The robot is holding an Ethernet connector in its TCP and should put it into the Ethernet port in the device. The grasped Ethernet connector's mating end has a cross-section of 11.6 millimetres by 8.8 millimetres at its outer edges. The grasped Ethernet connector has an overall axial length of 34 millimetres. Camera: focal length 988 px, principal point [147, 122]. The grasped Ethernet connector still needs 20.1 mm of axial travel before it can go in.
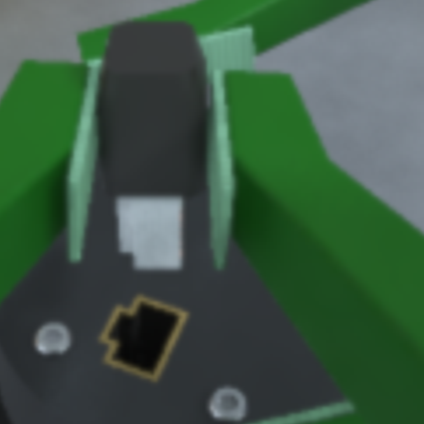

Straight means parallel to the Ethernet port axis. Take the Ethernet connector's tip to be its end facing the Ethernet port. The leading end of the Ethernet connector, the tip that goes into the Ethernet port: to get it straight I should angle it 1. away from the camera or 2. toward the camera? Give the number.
1
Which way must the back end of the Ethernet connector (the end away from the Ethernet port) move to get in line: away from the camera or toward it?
Toward it
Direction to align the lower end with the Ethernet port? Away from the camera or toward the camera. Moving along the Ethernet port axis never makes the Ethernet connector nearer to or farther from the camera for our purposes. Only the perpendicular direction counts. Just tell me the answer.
Toward
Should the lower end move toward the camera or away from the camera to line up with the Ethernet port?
Toward
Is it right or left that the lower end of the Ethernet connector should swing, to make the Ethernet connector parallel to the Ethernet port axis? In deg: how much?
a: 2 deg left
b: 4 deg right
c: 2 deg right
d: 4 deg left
d
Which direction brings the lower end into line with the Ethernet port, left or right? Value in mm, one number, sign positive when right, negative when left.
-1.1
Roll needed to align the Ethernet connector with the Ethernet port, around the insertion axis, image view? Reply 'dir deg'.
cw 20
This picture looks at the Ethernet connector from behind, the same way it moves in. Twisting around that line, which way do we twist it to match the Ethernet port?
Clockwise.
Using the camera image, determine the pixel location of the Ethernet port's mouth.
[146, 336]
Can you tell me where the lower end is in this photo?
[159, 241]
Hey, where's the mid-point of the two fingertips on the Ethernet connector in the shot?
[154, 102]
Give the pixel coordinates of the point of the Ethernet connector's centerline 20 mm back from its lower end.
[154, 134]
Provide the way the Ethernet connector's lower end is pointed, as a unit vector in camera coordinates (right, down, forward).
[0.04, 0.80, 0.60]
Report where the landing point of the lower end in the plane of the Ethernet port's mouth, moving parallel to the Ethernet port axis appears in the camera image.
[154, 322]
